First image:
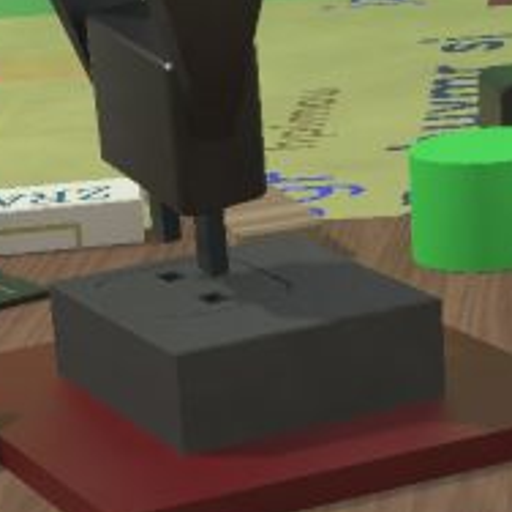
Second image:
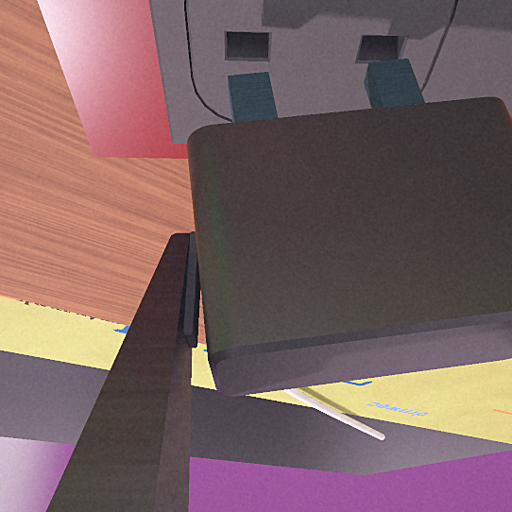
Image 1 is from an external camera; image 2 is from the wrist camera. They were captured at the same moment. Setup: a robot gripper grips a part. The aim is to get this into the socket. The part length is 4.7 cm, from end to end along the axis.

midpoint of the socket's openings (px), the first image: (192,286)
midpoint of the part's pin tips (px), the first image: (190,254)
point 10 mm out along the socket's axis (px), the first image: (188,238)
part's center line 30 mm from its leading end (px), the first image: (176,111)
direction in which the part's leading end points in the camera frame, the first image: [0.10, 0.80, 0.59]
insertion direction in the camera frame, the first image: [0.09, 0.88, 0.46]
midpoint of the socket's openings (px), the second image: (314,48)
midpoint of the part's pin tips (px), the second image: (316,75)
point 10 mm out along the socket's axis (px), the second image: (318,89)
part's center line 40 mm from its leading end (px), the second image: (378,307)
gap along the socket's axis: 6.7 mm
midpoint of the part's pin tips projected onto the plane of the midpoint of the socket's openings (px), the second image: (314,48)
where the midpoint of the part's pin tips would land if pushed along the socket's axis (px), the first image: (192,286)

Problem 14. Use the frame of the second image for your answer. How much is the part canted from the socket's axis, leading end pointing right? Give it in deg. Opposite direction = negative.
-7

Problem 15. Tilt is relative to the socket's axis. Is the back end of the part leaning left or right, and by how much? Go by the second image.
Right, 7°

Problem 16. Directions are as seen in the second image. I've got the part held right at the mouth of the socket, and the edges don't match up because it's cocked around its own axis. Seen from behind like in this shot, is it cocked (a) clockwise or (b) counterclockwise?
b

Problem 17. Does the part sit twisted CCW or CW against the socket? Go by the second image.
It sits twisted 2° CCW.

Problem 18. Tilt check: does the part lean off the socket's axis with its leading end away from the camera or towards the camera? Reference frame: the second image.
towards

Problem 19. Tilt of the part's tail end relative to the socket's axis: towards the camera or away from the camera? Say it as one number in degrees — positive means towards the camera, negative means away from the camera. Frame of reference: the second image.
-5

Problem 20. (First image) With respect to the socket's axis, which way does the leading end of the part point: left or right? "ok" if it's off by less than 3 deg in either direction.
ok
